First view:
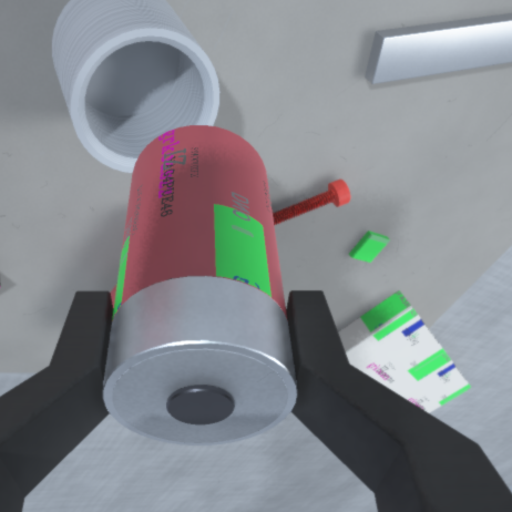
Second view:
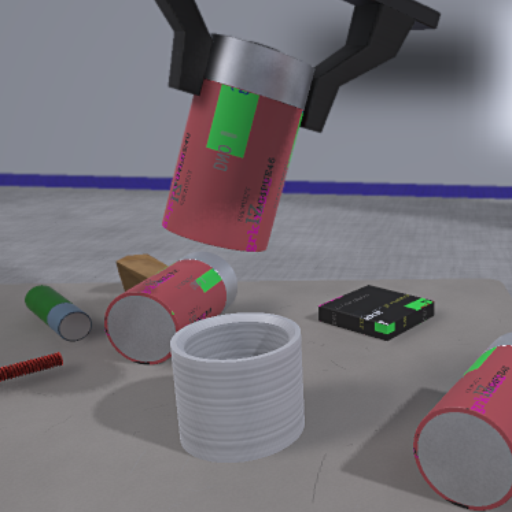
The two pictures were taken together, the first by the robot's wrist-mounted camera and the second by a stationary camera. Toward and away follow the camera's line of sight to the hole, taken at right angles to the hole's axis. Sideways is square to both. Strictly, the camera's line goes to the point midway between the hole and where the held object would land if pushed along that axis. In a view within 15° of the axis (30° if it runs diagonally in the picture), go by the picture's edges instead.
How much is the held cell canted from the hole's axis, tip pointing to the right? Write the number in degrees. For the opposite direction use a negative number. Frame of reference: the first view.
+16
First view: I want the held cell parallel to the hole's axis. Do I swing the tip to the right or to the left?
Left
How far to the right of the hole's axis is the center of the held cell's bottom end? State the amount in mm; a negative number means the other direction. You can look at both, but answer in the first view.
+2.5
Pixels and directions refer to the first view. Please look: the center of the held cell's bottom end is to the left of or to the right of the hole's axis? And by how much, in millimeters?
2.5 mm right
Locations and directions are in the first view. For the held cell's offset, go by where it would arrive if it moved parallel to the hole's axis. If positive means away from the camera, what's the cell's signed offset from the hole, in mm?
+4.3 mm
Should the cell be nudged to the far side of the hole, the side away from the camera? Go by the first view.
No
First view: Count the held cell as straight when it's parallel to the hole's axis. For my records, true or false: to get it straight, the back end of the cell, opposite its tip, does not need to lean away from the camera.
False
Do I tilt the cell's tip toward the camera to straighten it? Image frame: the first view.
Yes.
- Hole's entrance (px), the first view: (148, 108)
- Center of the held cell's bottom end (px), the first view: (199, 185)
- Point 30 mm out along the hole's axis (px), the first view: (179, 168)
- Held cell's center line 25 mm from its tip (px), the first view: (200, 256)
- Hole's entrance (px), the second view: (237, 335)
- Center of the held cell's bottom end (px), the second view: (215, 237)
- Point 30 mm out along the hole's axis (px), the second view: (231, 249)
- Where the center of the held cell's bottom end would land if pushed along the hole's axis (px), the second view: (223, 334)
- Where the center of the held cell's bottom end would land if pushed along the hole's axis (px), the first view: (162, 116)
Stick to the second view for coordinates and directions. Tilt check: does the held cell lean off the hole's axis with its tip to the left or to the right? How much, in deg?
18° left
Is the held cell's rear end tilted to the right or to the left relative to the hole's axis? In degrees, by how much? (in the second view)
18° right
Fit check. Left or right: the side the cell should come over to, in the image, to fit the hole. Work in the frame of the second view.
Right
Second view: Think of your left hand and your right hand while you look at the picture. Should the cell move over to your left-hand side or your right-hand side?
It should move over to the right-hand side.
